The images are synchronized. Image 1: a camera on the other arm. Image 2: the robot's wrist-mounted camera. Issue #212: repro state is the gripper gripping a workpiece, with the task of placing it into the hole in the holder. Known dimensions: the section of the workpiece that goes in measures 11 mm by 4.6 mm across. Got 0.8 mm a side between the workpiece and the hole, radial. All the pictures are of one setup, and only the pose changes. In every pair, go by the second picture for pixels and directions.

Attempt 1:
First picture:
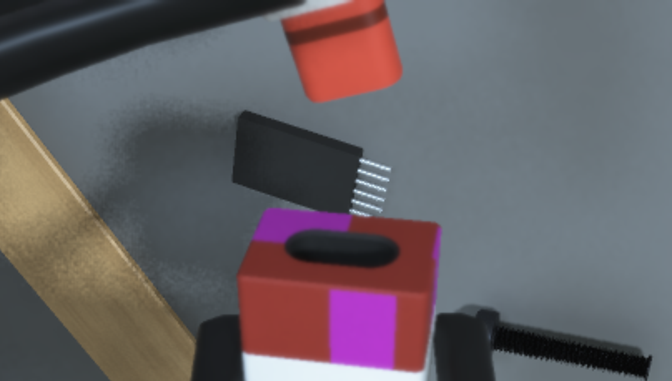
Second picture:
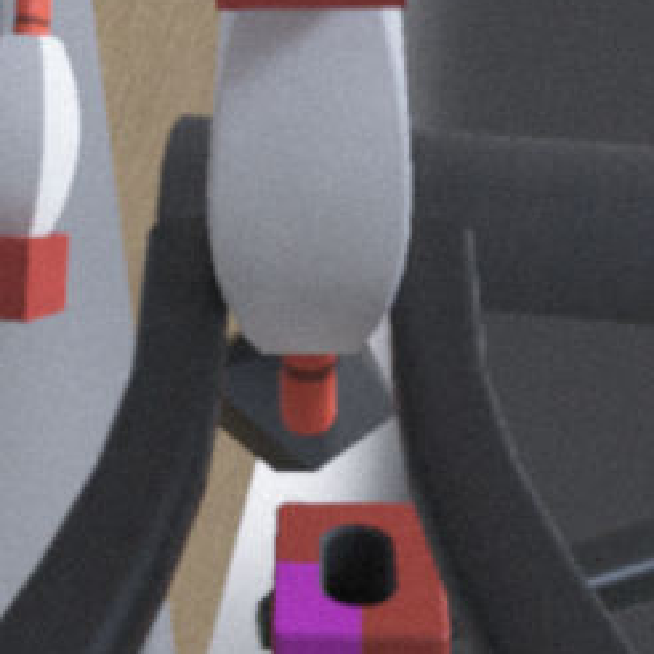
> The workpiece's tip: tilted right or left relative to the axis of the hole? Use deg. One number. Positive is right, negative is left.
0

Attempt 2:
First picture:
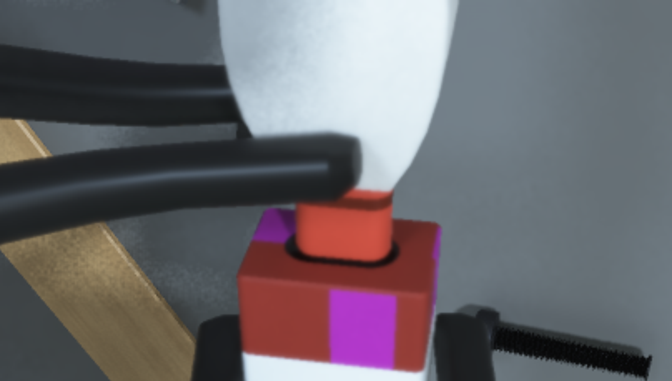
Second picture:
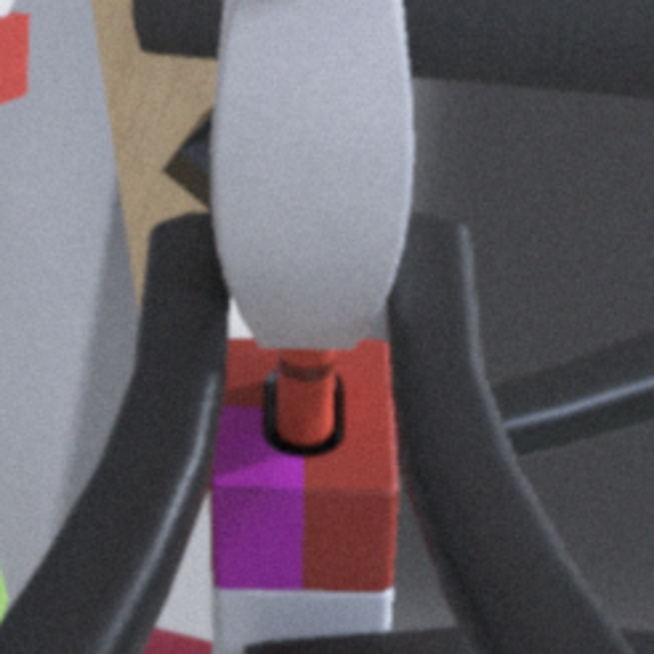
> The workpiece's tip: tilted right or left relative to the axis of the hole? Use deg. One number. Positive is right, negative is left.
0

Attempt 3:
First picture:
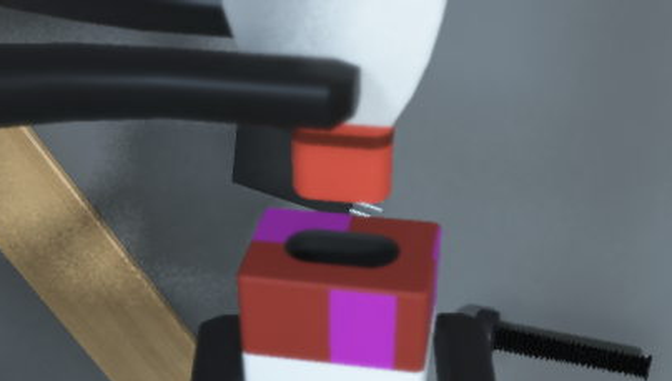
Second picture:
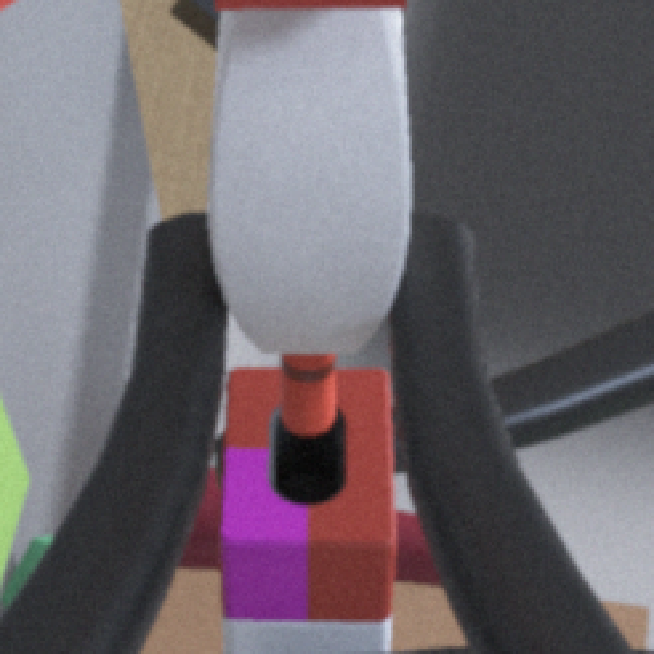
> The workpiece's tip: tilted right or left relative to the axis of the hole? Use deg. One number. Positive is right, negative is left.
0
